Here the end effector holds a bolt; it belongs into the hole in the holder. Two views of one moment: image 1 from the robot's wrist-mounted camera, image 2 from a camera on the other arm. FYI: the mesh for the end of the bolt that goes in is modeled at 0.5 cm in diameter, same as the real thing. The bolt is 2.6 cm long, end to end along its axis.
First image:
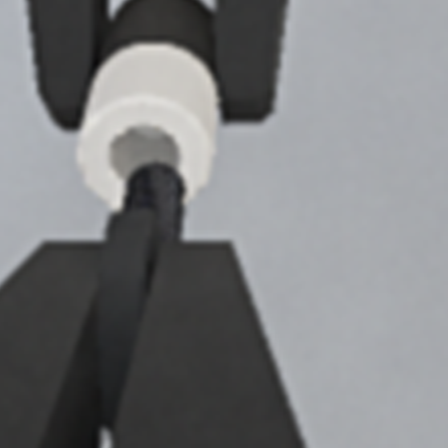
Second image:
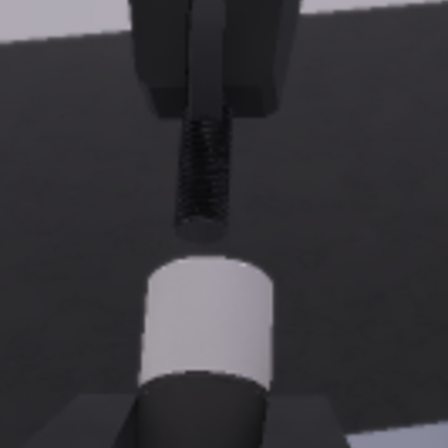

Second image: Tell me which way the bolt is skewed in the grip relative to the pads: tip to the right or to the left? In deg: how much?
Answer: 0 deg
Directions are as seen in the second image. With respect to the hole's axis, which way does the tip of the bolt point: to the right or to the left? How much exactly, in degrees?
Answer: 0 deg
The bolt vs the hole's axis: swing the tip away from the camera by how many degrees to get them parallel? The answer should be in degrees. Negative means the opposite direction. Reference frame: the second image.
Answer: 0
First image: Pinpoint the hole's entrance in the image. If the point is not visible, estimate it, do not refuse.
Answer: (144, 159)
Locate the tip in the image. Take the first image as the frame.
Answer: (155, 188)
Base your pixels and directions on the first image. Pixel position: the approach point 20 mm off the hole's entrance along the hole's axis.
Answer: (120, 301)
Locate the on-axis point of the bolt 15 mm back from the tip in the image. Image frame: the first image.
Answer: (139, 298)
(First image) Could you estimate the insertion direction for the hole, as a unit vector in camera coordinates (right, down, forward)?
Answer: [0.00, -0.30, 0.95]
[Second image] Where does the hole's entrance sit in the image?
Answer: (211, 282)
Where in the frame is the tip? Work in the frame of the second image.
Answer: (199, 232)
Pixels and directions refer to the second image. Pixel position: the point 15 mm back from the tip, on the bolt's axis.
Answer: (209, 92)
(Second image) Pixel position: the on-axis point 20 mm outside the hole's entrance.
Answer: (222, 91)
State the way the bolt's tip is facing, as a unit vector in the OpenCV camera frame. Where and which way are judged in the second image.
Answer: [-0.01, 0.83, -0.56]
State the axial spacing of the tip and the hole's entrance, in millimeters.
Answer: 5
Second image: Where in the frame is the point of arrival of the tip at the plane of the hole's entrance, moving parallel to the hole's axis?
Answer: (196, 281)
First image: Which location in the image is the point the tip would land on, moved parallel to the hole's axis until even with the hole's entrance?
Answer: (160, 157)
